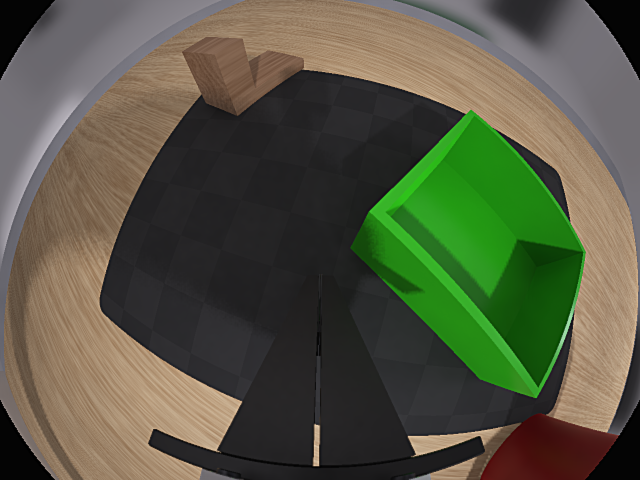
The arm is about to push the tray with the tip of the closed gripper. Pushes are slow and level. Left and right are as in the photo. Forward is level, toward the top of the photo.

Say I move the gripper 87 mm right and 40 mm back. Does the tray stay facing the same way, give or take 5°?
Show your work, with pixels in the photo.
The push goes from [320, 287] to [475, 348].
In the photo, it goes mostly right.
The center of mass is at [488, 253]. Projected to the push's height, it's at [479, 257].
The push's line passes below the center of mass.
Pushing right, below the center of mass, turns it counterclockwise.
Answer: No

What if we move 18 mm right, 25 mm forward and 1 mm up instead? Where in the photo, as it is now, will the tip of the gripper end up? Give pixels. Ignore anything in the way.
[355, 236]

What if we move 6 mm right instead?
[333, 287]

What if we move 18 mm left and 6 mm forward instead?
[283, 274]
